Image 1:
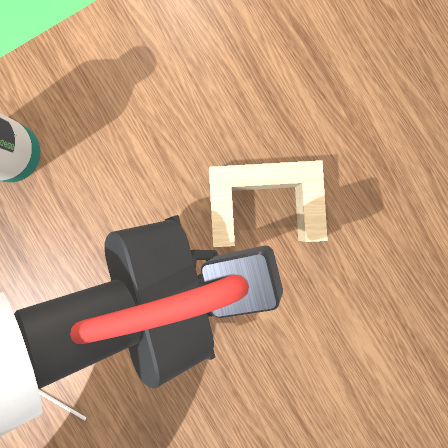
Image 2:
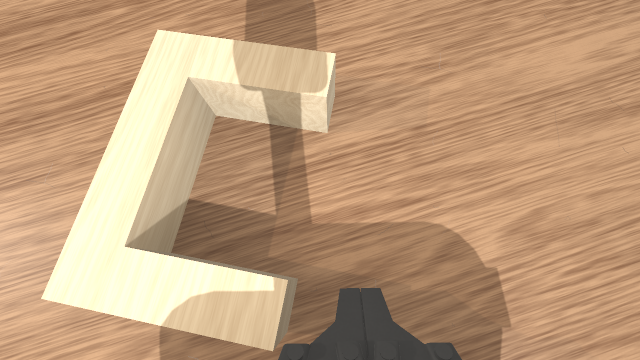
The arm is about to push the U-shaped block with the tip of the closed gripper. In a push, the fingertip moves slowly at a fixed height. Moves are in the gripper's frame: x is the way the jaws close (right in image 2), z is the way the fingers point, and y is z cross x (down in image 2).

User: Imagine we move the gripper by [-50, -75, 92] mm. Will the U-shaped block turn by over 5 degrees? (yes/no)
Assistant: yes
